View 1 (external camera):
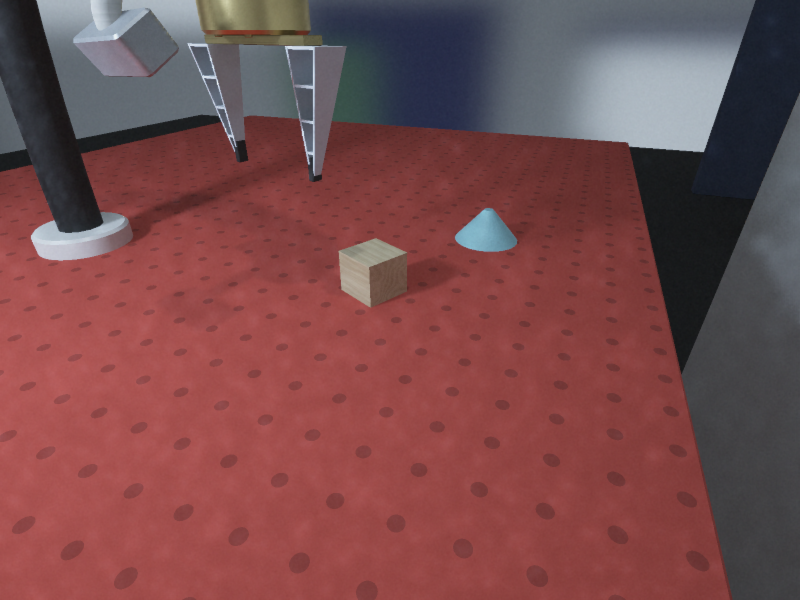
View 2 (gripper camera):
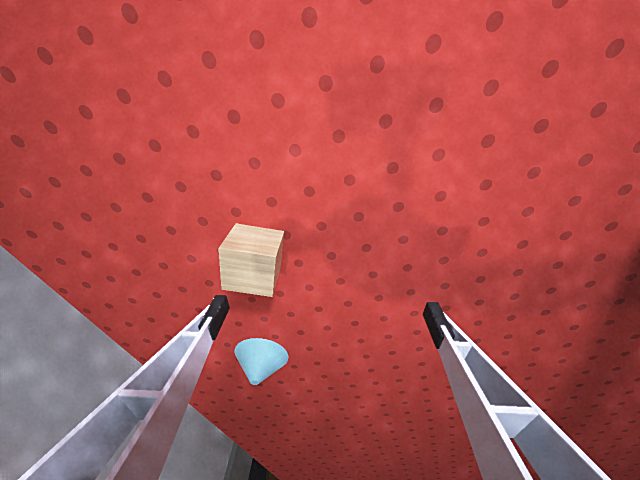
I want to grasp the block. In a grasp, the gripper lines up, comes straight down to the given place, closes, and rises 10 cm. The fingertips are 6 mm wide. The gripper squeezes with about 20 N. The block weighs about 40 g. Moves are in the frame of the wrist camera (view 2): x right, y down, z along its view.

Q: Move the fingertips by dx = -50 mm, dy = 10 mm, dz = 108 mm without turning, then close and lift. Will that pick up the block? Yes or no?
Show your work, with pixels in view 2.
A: Open fingertips: (219, 282) and (315, 285)
Their height above the table: 22 mm
Way in: clear.
The fingers overlap it by 17 mm from their tips.
They meet a corner or a slope.
That's too steep for friction to hold.
Answer: No
